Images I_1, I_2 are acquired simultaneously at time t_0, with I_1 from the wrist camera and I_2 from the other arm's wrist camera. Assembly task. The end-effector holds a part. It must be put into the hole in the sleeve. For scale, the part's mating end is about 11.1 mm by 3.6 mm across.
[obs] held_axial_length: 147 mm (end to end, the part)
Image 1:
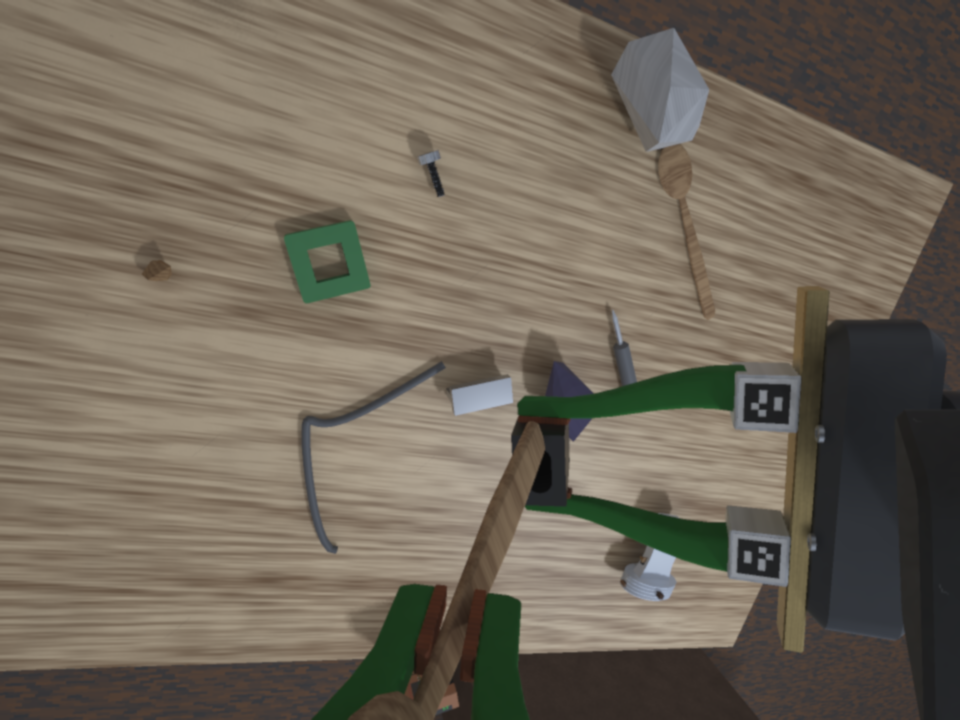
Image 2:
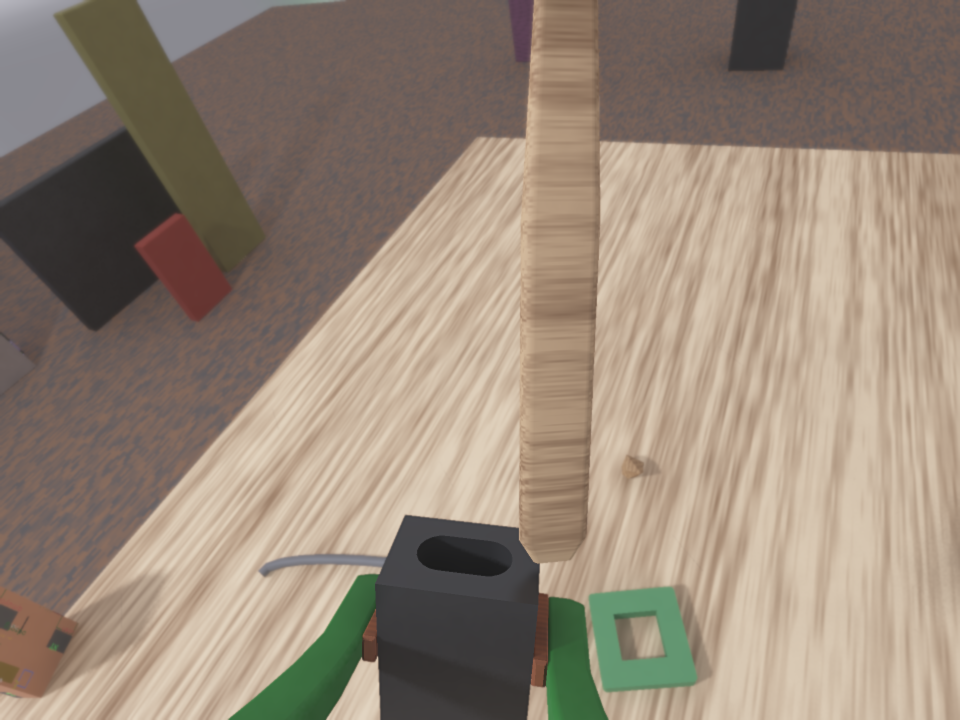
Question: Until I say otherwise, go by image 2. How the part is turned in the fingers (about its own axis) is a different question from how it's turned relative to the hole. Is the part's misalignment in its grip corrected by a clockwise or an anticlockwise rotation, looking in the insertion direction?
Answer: Clockwise
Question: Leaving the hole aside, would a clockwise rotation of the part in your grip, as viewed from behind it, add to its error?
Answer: No
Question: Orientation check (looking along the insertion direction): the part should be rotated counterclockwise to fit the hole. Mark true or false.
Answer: False
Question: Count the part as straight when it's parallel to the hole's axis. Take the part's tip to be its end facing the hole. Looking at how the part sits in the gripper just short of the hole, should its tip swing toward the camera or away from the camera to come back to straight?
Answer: Its tip should swing 5° away from the camera.
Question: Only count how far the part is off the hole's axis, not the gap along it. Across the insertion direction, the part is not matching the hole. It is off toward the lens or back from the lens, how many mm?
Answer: Toward the lens, 0.9 mm.
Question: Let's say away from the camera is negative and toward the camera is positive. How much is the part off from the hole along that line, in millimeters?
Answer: +0.9 mm
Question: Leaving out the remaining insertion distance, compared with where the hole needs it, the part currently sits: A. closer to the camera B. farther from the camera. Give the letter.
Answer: A
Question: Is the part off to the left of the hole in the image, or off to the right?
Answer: It's off to the right.
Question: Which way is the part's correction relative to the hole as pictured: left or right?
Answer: Left
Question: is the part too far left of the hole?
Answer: no
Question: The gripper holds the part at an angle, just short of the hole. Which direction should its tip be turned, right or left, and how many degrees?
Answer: Left, 3 degrees
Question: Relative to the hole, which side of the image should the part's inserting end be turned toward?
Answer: Left
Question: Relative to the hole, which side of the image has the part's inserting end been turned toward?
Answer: Right
